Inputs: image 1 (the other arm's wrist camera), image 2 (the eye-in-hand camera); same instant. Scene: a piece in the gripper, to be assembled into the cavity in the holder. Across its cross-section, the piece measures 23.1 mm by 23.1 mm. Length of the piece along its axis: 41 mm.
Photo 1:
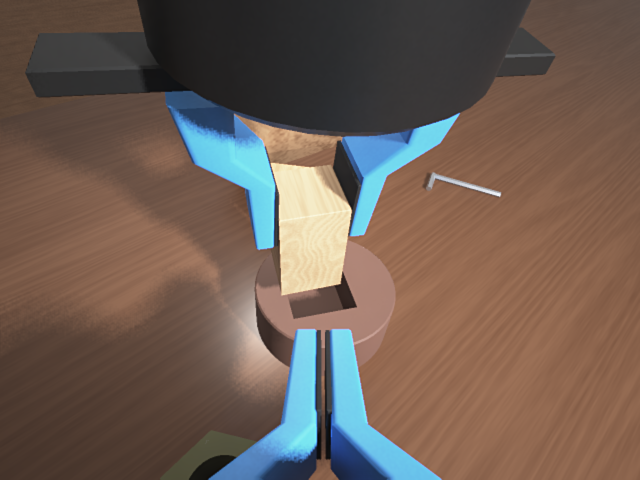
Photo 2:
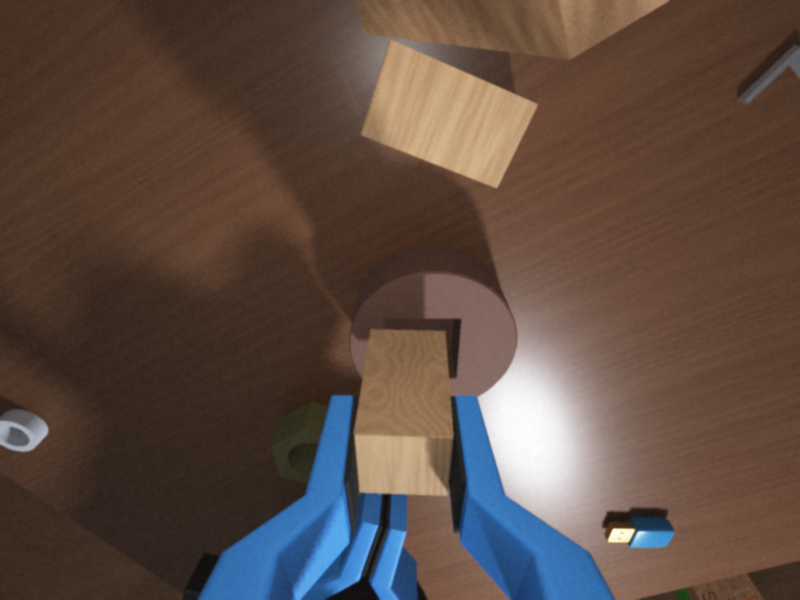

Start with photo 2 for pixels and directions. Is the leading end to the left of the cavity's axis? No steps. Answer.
yes
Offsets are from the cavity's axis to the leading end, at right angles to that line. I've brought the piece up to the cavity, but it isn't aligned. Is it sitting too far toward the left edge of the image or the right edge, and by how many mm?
The left edge, 4.9 mm
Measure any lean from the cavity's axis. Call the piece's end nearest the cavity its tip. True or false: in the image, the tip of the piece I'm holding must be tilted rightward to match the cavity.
False
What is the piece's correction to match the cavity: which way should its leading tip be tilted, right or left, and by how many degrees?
Left, 2.6 degrees
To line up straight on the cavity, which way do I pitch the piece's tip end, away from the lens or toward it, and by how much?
Away from the lens, 3.1°
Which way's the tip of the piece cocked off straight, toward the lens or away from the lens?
Toward
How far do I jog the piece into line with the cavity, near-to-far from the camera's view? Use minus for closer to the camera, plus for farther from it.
+4.3 mm
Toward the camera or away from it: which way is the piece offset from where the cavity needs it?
Toward
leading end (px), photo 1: (304, 266)
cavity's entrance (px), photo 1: (317, 287)
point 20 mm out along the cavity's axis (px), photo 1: (321, 254)
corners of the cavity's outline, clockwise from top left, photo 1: (280, 268), (338, 259), (357, 307), (293, 319)
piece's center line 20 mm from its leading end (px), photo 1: (305, 233)
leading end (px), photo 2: (407, 357)
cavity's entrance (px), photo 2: (421, 349)
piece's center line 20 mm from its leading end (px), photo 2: (405, 404)
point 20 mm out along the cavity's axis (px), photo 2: (424, 388)
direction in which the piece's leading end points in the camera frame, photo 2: [0.04, -0.55, 0.84]
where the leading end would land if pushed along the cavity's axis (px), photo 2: (407, 340)
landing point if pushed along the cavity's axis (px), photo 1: (303, 281)
